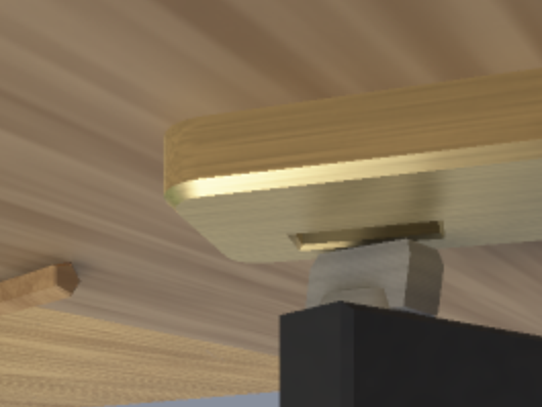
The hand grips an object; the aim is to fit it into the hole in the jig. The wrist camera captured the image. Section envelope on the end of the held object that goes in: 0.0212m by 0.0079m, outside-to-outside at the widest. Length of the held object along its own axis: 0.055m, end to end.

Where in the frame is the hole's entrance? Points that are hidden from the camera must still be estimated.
(366, 236)
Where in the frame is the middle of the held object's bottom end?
(375, 251)
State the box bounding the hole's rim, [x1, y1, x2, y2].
[292, 222, 440, 249]
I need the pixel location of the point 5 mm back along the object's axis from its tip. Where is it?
(371, 283)
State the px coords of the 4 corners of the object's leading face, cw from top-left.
(318, 253), (407, 238), (437, 249), (348, 263)
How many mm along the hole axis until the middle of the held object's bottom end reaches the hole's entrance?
1 mm
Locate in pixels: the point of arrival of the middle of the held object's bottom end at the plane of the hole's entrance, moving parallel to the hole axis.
(375, 243)
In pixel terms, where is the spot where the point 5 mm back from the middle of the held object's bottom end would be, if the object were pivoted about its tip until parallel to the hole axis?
(375, 283)
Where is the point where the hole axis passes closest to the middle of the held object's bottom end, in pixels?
(366, 245)
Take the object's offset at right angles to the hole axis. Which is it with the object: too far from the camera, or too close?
Too far from the camera, 4 mm.
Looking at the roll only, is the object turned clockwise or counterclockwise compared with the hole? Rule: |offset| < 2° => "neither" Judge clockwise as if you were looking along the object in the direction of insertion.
Counterclockwise
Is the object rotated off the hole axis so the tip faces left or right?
Right
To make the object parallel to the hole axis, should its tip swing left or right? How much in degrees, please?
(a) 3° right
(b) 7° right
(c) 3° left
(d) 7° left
d
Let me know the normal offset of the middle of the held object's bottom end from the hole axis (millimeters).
4
